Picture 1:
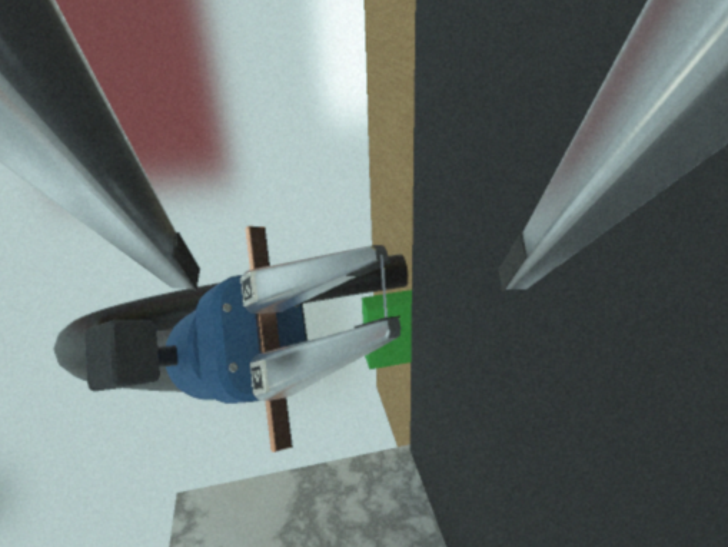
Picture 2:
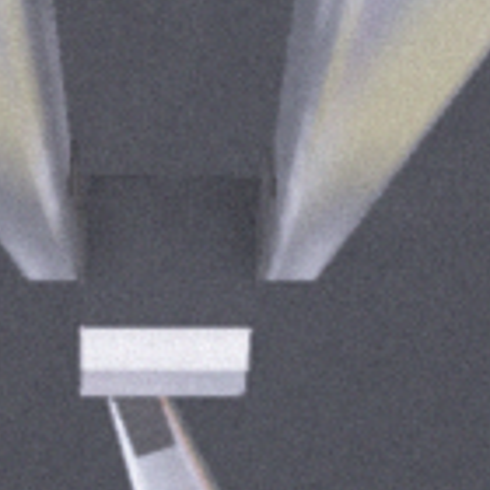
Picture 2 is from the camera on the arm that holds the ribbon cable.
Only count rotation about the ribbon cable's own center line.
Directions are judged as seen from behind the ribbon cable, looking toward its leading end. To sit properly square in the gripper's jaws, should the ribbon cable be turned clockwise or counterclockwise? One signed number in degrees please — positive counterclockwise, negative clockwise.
-5.8
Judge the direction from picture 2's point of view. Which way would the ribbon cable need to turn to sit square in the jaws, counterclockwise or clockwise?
Clockwise
